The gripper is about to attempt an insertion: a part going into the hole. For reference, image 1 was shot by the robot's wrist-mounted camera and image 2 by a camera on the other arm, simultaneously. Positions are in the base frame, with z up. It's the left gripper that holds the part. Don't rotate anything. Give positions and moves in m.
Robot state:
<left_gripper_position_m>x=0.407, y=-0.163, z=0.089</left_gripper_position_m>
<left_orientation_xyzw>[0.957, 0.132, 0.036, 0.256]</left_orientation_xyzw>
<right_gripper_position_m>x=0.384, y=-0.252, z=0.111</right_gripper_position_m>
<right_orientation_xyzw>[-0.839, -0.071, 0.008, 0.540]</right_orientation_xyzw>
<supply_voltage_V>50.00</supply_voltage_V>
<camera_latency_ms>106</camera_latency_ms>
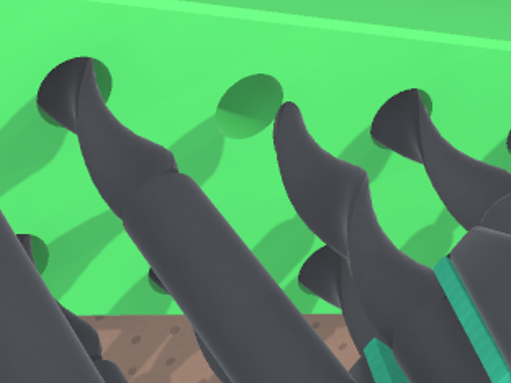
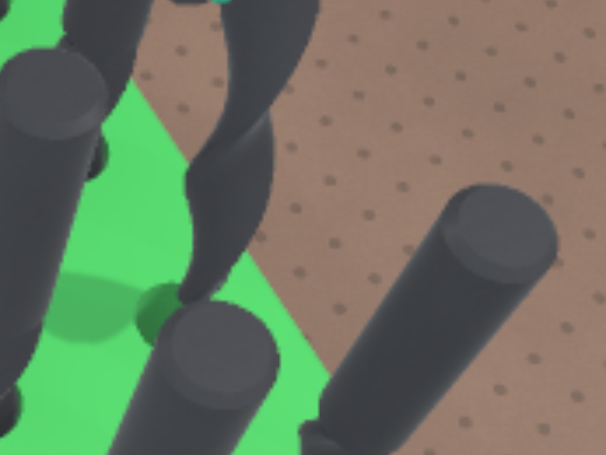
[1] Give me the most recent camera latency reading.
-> 106 ms
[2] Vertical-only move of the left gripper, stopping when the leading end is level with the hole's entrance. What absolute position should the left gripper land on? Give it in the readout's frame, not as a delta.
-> x=0.407, y=-0.163, z=0.079
